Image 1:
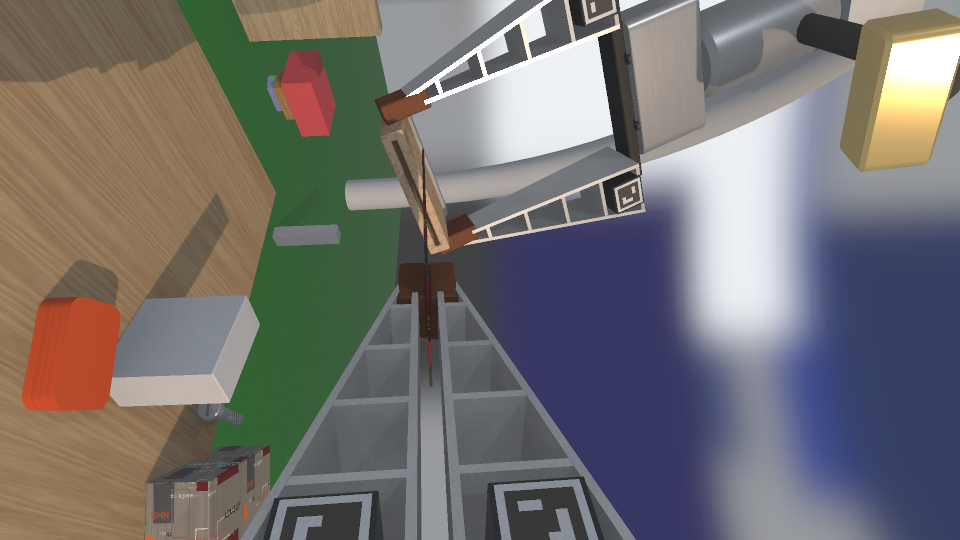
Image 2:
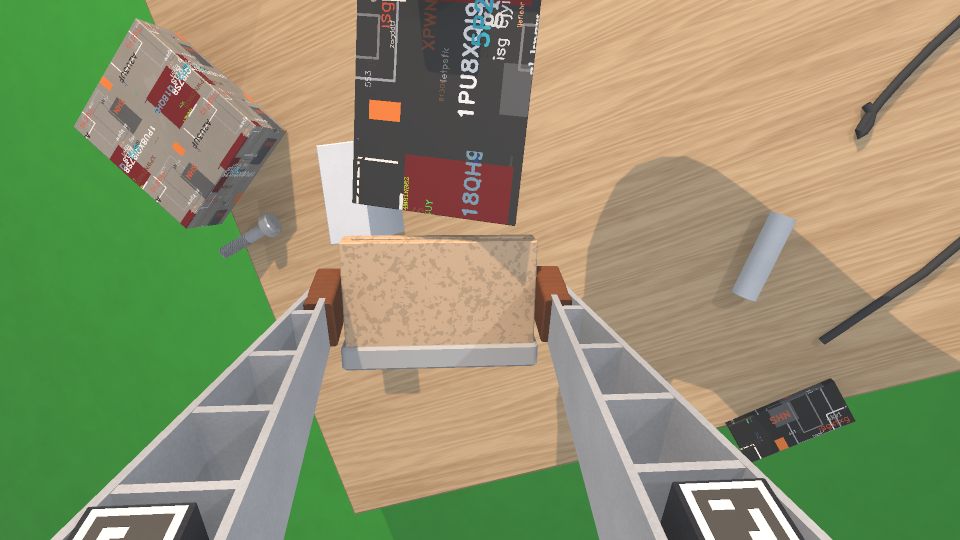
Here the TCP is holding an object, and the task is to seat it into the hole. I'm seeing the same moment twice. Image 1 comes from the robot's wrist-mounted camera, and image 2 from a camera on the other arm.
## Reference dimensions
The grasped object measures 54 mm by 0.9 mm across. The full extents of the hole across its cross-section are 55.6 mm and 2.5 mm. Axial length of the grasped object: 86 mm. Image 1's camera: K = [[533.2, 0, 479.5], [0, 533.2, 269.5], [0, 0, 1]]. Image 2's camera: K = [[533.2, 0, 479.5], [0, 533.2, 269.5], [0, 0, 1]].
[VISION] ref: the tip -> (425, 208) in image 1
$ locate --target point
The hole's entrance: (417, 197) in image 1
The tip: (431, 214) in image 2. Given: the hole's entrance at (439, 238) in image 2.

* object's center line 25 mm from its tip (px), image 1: (425, 232)
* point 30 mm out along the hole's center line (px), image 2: (438, 143)
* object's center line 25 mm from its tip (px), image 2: (436, 132)
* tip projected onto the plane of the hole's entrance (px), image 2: (431, 240)
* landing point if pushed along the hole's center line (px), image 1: (424, 199)

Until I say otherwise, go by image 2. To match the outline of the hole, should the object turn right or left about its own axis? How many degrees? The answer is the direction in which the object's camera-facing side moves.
18° right

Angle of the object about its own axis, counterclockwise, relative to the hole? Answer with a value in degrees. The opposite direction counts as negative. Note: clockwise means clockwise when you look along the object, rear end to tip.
-18

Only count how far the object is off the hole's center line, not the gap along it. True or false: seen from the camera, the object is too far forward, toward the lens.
True

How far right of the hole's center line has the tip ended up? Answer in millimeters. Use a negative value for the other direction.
-2.5

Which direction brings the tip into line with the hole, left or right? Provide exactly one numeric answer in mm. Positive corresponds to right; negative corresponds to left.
2.5
